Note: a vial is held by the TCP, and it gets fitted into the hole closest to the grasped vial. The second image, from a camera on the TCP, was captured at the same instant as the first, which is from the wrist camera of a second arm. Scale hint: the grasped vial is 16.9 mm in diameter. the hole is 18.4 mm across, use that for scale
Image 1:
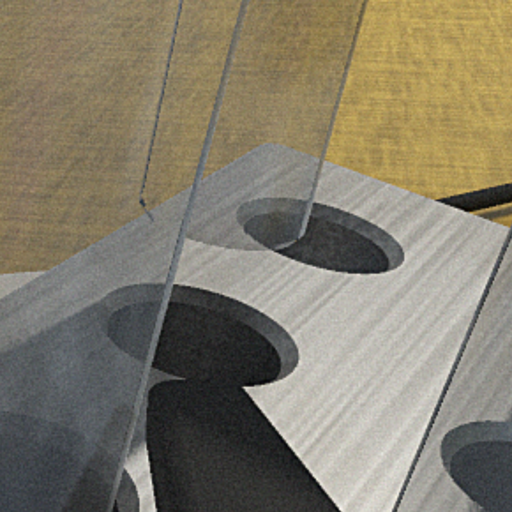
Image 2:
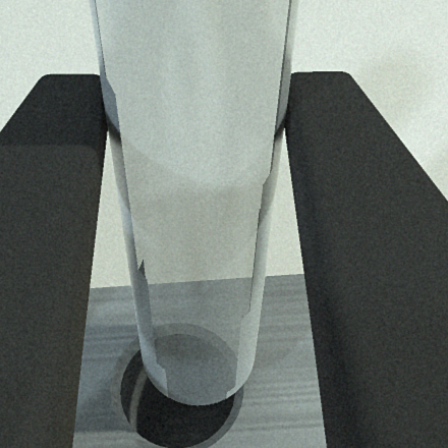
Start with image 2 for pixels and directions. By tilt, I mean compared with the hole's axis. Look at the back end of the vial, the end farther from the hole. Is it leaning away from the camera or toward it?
Away

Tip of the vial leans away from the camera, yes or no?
No

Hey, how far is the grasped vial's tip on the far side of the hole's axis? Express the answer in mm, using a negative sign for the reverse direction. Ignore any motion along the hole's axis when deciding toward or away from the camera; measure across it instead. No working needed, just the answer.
1.5
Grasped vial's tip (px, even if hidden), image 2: (198, 352)
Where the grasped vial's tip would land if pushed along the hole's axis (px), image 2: (202, 371)
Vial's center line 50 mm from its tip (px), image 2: (196, 181)
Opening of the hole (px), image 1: (197, 331)
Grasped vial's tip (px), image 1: (219, 222)
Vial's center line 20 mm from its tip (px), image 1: (268, 17)

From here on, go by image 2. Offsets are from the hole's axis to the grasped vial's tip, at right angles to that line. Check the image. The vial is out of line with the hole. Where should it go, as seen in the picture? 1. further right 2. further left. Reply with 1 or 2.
2

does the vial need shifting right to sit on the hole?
no
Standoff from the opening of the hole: 10.1 mm
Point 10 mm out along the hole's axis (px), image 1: (223, 242)

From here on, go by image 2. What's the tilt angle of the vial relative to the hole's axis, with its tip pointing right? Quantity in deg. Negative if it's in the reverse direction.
-4

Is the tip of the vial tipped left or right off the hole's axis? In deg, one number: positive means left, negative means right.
4
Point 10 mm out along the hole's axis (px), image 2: (171, 369)
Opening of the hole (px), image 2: (176, 387)
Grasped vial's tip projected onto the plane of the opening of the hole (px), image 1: (194, 311)
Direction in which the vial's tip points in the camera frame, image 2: [0.00, 0.54, 0.84]
